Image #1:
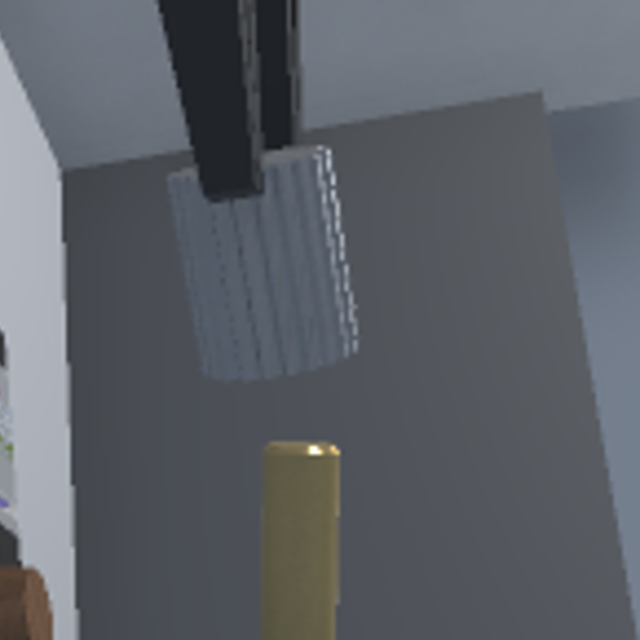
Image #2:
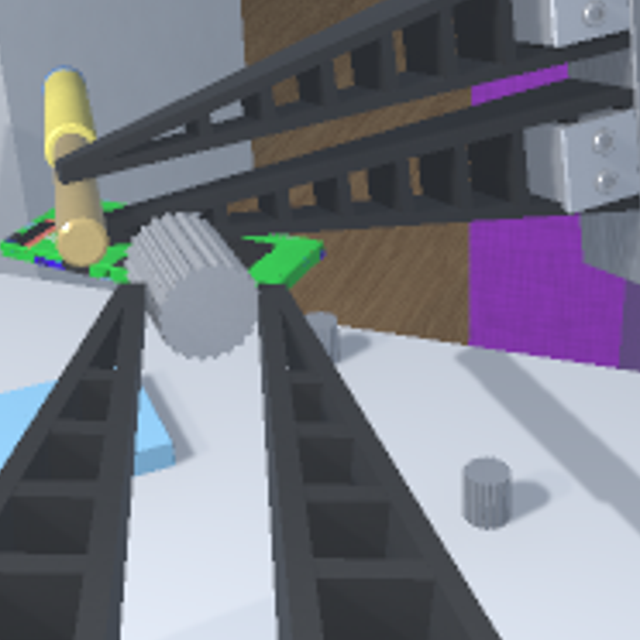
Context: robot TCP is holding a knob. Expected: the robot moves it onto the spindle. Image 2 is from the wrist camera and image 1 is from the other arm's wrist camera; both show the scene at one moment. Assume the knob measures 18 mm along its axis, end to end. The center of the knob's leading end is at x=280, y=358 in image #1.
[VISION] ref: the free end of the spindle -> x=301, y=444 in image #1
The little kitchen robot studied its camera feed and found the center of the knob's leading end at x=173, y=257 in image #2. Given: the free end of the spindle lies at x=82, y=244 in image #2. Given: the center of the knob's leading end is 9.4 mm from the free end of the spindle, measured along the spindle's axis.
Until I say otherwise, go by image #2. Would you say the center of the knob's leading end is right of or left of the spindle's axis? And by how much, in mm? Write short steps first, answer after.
Leading end at x=173, y=257, spindle at x=82, y=244
Gap along the axis ≈ 9.4 mm
Pushed straight on, it lands at x=167, y=239
Its miss has a component of 83.2 px right
Scale that way ≈ 6.5 px/mm
Offset = 83.2 / 6.5 = 12.8 mm
Answer: Right, 12.8 mm
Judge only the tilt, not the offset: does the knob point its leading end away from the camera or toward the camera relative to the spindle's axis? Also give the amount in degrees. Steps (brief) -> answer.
Leading end at x=173, y=257
10 mm back along its center line: x=193, y=287
If it were straight, that would be at x=180, y=278
The difference has a component of 12.0 px away from the camera
At about 6.73 px/mm, that's 12.0 / 6.73 = 1.8 mm
Its tail end leans asin(1.8 / 10) = 10° that way, so its leading end points toward the camera
Answer: Toward, 10°
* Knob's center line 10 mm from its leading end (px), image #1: x=262, y=250
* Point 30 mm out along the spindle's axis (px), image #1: x=307, y=137
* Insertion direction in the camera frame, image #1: [-0.01, 0.97, 0.23]
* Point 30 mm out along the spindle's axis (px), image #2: x=90, y=309
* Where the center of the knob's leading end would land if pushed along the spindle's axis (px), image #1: x=279, y=460
